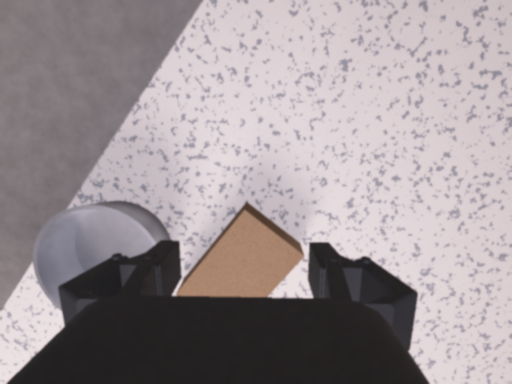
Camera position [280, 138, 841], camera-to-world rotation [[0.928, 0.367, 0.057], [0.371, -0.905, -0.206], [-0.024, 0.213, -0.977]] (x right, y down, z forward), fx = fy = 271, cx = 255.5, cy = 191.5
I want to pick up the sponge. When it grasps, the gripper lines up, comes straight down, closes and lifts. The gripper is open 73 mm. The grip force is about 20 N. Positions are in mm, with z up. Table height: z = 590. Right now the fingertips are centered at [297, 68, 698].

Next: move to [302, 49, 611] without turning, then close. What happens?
A finger hits the sponge on the way in.

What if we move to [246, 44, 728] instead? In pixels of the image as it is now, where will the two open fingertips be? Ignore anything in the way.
[45, 292] and [198, 295]

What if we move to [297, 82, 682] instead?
[195, 228] and [313, 229]

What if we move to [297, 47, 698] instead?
[169, 289] and [293, 291]
